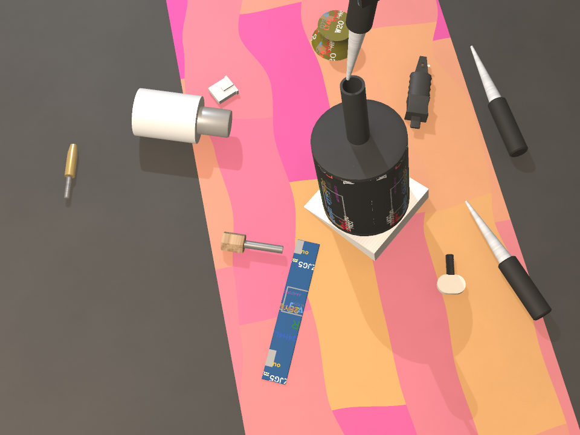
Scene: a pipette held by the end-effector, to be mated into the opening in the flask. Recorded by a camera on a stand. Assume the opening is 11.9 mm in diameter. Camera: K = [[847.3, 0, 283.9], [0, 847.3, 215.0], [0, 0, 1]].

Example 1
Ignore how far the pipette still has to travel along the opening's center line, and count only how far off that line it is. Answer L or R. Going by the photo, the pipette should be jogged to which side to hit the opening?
R

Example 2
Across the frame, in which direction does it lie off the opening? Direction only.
left

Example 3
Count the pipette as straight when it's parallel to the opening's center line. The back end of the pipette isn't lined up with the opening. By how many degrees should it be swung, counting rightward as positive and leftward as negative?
-10.4°

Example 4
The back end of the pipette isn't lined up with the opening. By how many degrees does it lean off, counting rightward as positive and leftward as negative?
+10.4°

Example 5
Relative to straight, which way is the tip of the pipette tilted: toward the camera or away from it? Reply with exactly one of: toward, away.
away

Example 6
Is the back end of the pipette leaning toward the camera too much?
Yes

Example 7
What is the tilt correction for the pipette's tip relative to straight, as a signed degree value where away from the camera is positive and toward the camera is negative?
-5.4°
